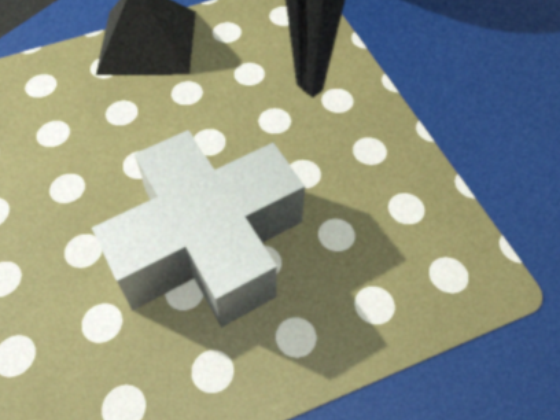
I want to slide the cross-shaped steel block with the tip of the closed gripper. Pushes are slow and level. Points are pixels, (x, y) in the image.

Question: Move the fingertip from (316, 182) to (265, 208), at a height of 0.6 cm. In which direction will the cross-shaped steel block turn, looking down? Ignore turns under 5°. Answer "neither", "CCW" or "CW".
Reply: neither
